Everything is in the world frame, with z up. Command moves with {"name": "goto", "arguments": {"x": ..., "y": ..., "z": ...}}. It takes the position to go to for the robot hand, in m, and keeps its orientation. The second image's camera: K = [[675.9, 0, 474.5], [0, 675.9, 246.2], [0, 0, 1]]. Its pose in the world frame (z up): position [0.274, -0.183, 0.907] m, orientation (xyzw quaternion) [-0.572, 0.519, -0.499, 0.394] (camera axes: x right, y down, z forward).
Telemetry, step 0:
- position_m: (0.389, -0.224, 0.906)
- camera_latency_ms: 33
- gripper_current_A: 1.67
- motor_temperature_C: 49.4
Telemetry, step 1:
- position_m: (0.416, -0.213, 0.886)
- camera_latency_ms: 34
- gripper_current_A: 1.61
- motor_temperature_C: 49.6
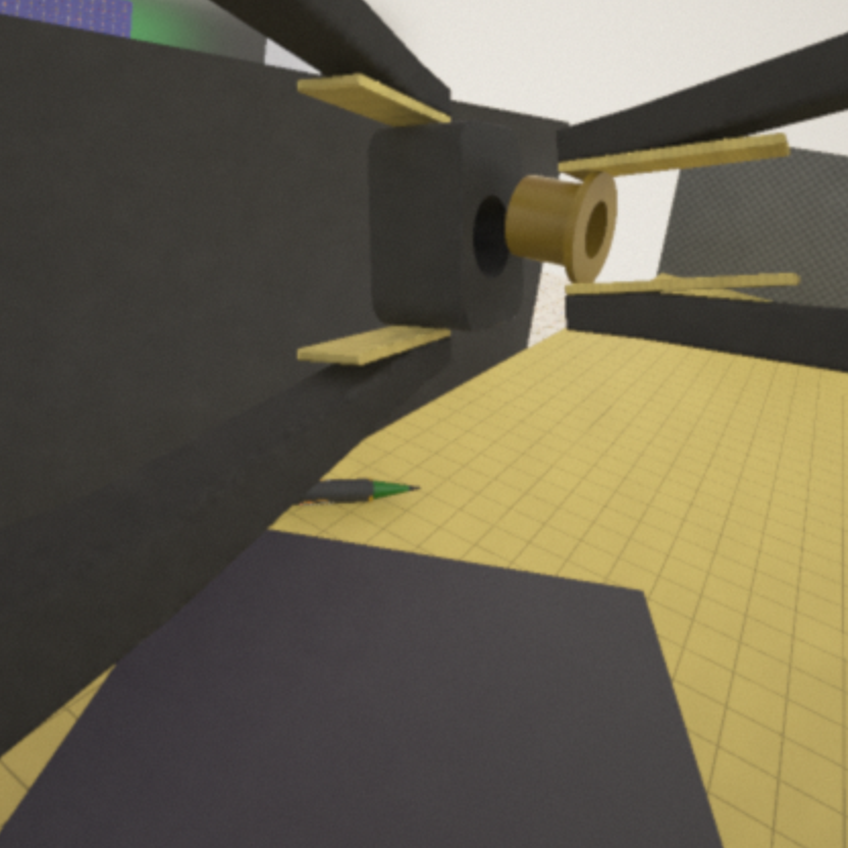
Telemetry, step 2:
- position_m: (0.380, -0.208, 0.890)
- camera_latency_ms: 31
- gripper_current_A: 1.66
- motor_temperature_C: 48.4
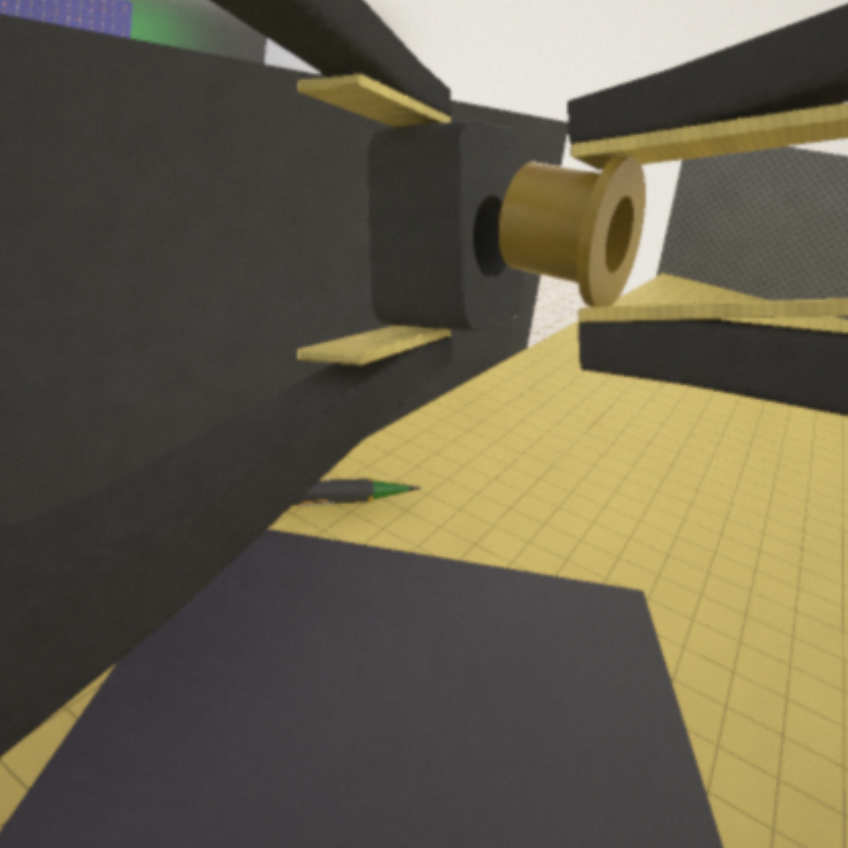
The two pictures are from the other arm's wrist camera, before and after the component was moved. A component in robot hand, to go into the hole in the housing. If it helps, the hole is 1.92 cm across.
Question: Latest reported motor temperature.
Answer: 48.4 C
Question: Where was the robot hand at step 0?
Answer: (0.389, -0.224, 0.906)
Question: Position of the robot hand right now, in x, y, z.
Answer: (0.380, -0.208, 0.890)
